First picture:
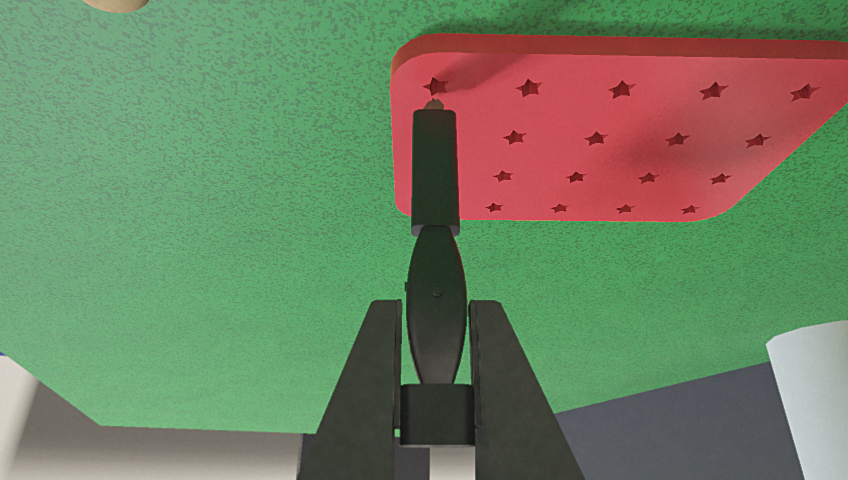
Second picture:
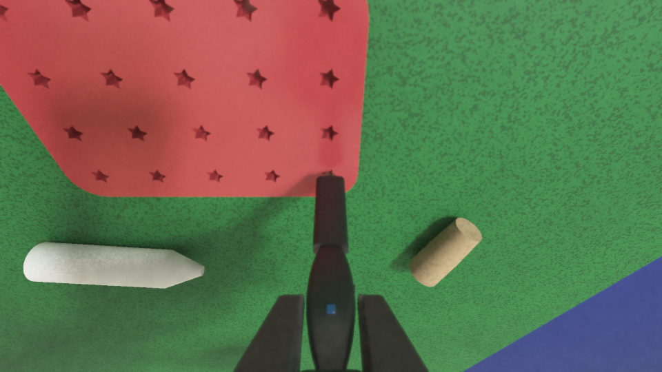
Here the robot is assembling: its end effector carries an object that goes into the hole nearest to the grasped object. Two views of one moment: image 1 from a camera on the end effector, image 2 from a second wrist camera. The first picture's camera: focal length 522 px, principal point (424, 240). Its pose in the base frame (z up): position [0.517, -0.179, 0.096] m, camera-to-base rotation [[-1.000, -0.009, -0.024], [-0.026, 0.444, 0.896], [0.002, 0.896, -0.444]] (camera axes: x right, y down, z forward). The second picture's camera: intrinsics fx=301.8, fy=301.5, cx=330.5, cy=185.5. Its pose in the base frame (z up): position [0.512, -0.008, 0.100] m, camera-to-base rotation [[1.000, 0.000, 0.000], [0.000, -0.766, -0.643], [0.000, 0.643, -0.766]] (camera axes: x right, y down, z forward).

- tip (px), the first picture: (434, 101)
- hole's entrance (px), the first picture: (436, 86)
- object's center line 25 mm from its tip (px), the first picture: (434, 187)
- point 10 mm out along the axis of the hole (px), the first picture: (437, 119)
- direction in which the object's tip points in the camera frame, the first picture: [0.00, -0.89, 0.45]
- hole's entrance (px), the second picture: (329, 176)
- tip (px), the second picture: (330, 173)
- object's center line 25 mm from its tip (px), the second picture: (330, 221)
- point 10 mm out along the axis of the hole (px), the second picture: (328, 192)
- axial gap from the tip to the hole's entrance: 2.1 mm
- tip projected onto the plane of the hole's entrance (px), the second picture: (330, 170)
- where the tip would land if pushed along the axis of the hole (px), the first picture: (433, 94)

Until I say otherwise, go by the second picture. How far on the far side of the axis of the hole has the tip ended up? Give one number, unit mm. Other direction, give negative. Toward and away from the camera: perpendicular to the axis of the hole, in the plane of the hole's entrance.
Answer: -2.9

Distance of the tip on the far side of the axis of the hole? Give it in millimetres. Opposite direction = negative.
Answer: -2.9

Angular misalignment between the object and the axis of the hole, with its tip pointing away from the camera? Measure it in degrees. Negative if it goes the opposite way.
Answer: 0
